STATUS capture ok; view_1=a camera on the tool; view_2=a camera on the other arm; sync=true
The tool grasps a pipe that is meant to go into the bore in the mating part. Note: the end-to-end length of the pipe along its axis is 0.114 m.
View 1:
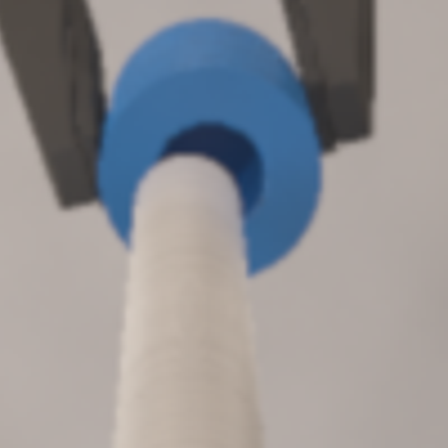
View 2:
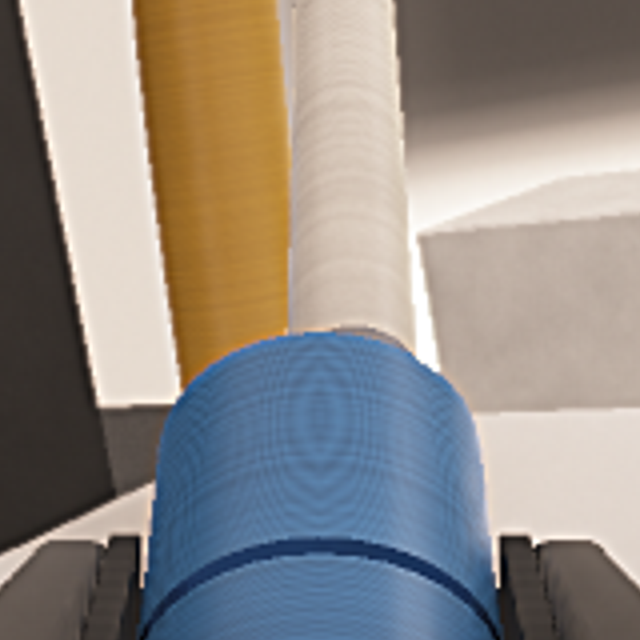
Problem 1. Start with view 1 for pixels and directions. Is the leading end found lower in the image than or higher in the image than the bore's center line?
lower
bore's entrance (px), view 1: (210, 177)
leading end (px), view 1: (187, 207)
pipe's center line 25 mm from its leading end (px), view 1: (188, 266)
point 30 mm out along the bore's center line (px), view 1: (214, 242)
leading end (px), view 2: (353, 381)
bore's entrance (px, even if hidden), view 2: (319, 463)
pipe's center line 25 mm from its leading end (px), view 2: (349, 230)
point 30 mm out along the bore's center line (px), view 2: (319, 266)
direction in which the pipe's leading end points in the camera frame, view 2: [0.00, 0.57, -0.82]
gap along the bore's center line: 11.7 mm
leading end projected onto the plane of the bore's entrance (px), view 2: (355, 464)
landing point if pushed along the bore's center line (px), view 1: (187, 183)
